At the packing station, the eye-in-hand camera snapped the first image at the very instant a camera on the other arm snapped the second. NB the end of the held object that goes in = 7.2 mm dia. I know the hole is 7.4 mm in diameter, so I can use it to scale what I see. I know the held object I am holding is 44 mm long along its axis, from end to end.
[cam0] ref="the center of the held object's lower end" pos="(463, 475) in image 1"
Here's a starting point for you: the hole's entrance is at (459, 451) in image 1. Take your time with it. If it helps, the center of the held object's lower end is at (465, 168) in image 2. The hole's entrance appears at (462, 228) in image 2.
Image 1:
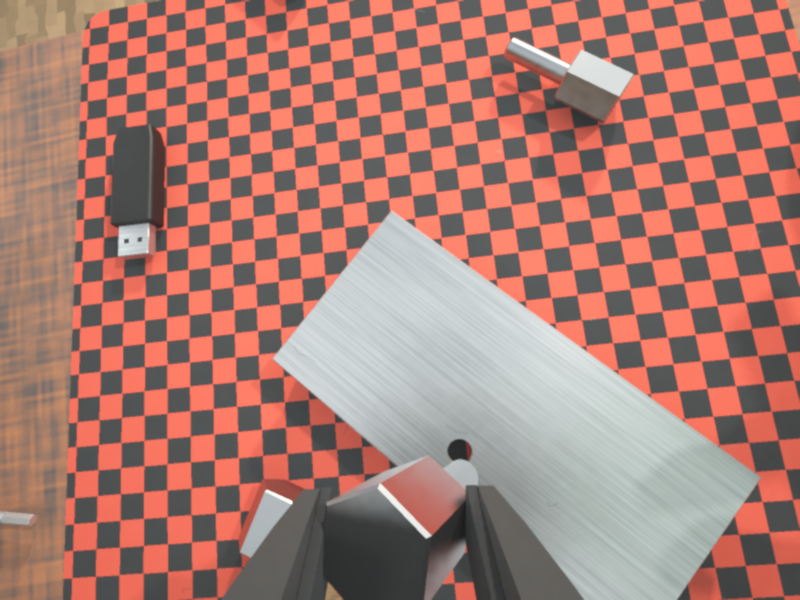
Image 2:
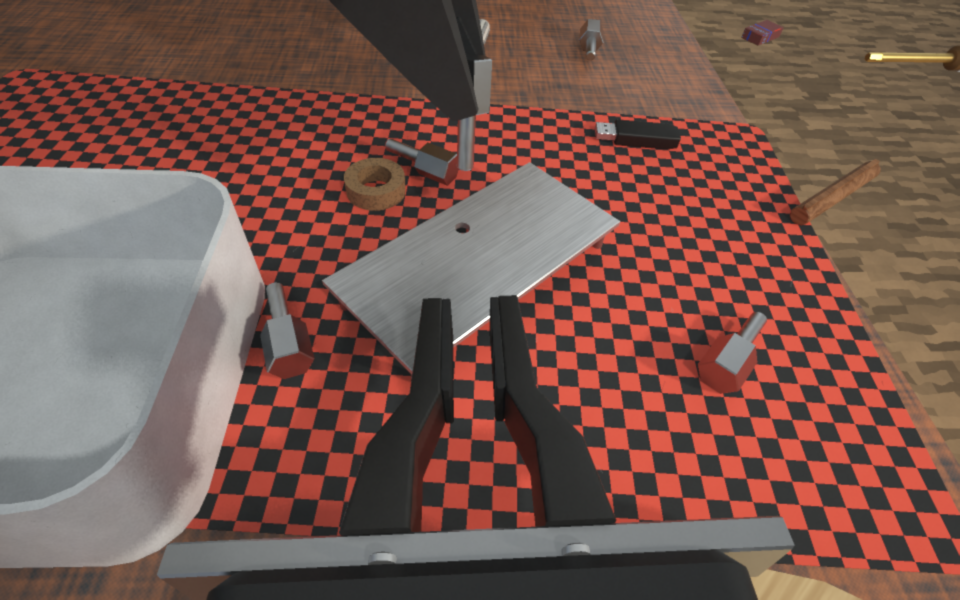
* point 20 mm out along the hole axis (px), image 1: (461, 464)
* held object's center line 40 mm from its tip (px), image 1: (382, 544)
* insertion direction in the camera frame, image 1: [0.11, 0.17, 0.98]
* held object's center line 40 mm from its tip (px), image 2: (468, 67)
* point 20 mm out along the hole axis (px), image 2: (463, 195)
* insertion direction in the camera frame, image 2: [-0.06, 0.63, 0.77]
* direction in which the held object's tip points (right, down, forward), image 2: [-0.05, 0.84, 0.54]
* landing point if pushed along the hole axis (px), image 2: (462, 228)
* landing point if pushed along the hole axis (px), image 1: (459, 451)
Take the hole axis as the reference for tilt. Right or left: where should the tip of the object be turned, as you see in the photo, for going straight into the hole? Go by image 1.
left
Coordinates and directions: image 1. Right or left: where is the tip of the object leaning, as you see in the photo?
right
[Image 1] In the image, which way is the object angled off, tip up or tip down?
Tip up
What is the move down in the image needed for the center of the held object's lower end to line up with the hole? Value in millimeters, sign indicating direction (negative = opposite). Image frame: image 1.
0
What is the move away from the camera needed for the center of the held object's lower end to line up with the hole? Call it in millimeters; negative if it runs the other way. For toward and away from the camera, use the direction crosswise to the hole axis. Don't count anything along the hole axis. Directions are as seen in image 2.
0
